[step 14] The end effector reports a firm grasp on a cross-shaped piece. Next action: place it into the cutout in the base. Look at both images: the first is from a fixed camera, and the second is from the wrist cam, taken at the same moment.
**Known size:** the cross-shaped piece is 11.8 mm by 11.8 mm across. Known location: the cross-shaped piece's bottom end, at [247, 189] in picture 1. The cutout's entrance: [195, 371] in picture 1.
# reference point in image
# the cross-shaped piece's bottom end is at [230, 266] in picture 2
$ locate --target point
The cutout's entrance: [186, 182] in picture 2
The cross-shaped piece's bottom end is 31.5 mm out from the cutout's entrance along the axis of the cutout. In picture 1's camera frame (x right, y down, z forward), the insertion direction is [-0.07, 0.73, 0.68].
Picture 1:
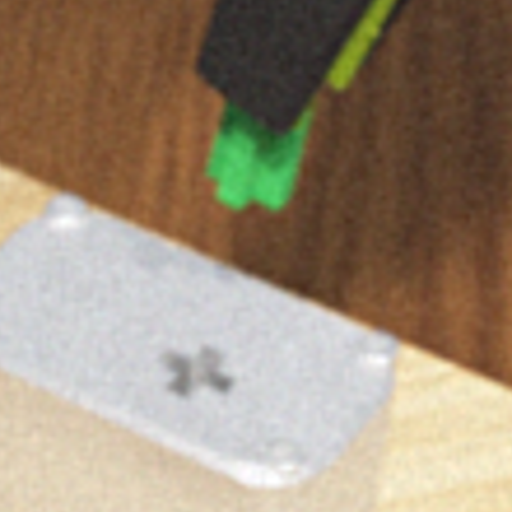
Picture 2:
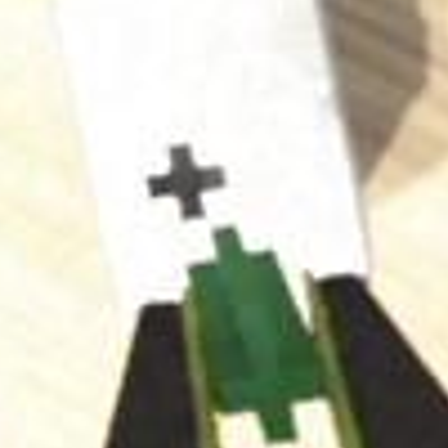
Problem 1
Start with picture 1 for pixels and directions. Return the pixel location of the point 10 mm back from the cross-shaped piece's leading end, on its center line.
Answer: [261, 132]
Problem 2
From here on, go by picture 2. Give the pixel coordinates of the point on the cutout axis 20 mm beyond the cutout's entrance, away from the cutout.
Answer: [181, 228]
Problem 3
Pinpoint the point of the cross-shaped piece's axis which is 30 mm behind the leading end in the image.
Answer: [269, 382]
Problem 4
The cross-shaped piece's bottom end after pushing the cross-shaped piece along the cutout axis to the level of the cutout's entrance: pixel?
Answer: [231, 187]
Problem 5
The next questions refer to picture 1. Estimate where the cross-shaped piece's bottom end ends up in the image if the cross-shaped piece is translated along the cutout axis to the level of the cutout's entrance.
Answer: [227, 353]
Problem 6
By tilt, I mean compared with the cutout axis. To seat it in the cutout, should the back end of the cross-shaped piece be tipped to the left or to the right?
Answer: left
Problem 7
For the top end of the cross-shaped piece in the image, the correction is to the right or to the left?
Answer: left
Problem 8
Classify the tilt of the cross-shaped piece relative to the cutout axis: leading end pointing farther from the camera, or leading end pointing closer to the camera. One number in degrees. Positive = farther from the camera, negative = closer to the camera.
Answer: -5
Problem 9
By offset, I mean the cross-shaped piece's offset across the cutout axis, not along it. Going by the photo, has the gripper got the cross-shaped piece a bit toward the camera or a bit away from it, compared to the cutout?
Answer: A bit away from the camera, 4.9 mm.
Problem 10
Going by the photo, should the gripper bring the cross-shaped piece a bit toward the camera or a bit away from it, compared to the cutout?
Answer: A bit toward the camera, 4.9 mm.
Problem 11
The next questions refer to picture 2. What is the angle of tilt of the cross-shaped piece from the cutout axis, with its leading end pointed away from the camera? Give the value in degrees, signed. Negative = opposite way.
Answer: -2
